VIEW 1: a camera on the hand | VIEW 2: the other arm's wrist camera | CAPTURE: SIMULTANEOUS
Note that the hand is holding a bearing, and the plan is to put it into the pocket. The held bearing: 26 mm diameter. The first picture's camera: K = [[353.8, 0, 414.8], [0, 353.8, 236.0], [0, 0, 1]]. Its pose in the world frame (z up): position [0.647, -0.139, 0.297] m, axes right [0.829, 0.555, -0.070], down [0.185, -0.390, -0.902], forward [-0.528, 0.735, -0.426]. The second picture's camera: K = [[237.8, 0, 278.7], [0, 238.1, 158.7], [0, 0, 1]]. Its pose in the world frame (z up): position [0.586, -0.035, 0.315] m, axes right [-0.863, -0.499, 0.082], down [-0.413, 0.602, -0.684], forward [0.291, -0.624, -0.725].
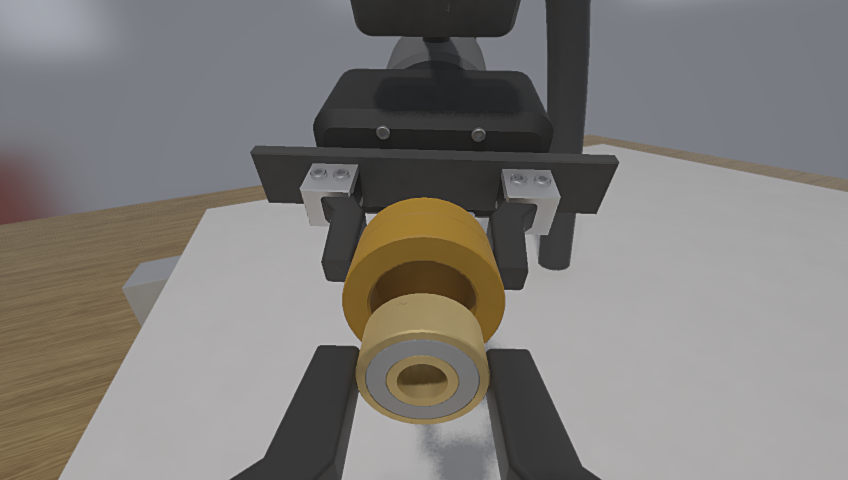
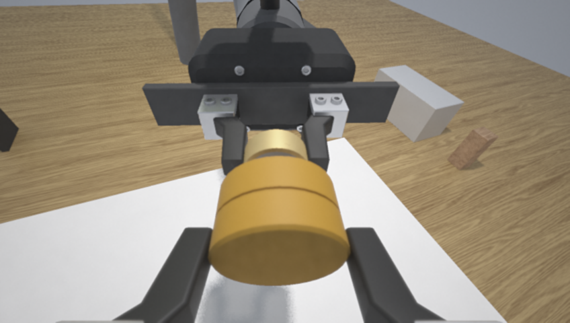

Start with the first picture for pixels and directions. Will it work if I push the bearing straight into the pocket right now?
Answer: Yes. It's lined up and straight, so slide it straight in.
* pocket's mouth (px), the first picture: x=423, y=308
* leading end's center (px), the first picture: x=422, y=341
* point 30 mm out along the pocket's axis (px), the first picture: x=421, y=419
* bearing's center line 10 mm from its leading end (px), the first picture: x=422, y=378
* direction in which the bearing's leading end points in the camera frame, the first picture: [0.03, -0.46, 0.89]
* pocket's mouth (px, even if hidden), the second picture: x=277, y=195
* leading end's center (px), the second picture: x=276, y=172
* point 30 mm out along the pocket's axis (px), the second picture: x=275, y=141
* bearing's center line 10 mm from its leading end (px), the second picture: x=275, y=154
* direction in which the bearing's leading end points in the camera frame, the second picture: [0.04, 0.70, -0.71]
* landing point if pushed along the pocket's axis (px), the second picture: x=277, y=195
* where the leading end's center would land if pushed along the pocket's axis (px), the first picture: x=423, y=308
